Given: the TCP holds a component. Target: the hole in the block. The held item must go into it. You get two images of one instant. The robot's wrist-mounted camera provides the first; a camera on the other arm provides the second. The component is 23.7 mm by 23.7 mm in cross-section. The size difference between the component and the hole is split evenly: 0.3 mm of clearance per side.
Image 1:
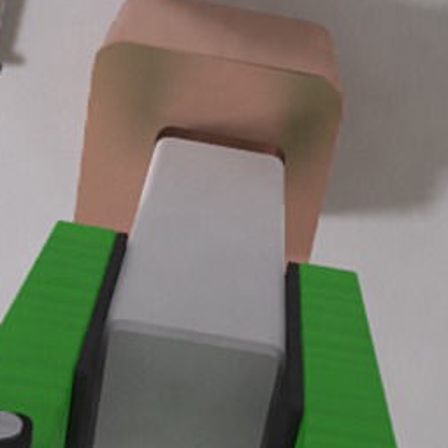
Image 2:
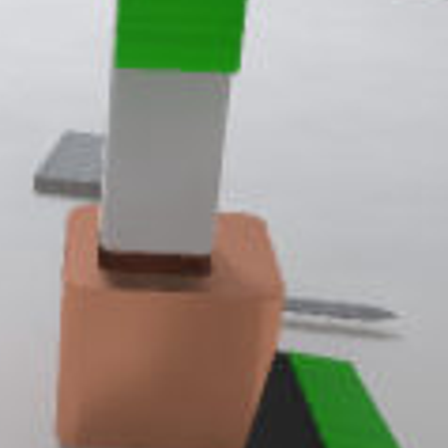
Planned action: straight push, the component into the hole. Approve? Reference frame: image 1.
Yes. It's lined up and straight, so guide it straight in.
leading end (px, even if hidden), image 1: (211, 203)
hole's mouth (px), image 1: (212, 195)
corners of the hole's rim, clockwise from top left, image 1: (158, 123), (288, 147), (263, 262), (140, 240)
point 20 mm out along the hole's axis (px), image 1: (206, 241)
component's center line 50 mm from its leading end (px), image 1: (192, 342)
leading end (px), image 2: (154, 233)
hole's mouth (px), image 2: (153, 250)
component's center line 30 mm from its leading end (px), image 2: (165, 98)
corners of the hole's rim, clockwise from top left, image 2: (97, 226), (205, 232), (213, 277), (96, 270)
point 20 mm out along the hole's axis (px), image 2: (160, 162)
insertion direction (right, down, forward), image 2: [-0.02, 0.91, 0.42]
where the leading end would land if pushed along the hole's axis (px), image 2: (153, 250)
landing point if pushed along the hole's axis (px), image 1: (212, 195)
